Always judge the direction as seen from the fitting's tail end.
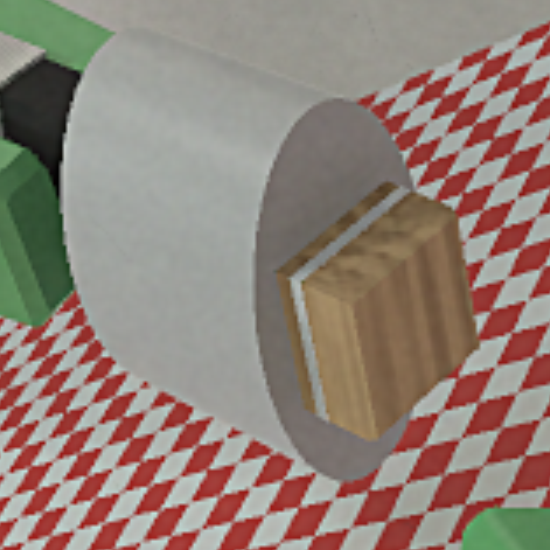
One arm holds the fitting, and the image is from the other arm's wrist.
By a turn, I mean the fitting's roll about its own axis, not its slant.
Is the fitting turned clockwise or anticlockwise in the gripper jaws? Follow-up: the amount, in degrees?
Anticlockwise, 7 degrees
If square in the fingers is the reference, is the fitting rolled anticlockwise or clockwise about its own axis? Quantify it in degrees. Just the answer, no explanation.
Anticlockwise, 7 degrees
